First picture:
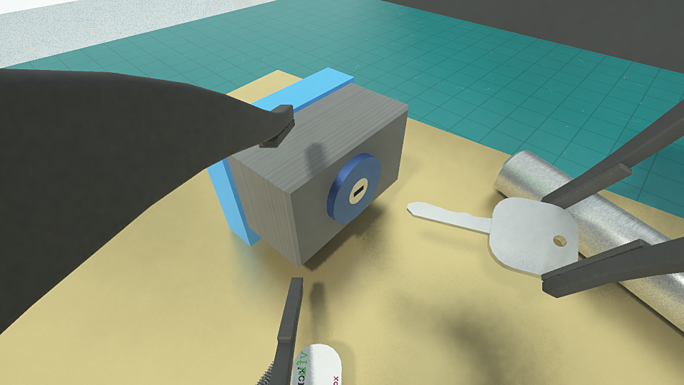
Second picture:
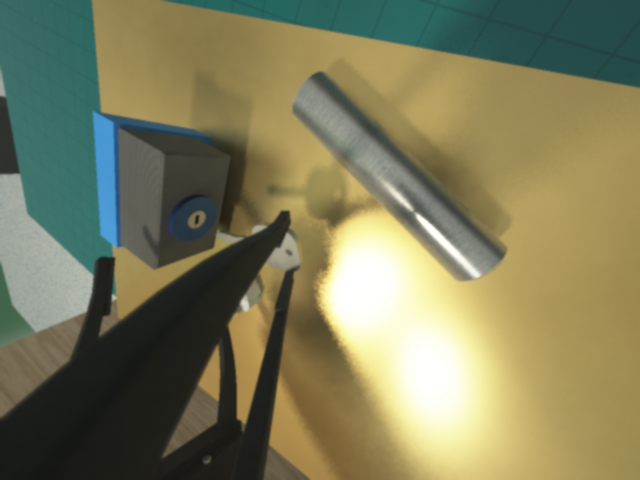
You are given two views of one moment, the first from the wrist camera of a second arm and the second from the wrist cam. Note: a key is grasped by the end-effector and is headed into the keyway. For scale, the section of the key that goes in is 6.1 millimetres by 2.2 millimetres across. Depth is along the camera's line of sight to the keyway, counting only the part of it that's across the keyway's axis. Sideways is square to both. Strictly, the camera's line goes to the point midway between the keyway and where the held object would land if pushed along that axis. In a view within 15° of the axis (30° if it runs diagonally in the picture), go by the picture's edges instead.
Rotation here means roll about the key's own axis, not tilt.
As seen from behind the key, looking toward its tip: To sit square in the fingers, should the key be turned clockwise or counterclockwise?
Clockwise
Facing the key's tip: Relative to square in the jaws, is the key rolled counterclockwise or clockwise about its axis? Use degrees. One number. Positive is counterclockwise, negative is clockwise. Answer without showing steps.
-13
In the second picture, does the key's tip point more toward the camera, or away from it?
Away
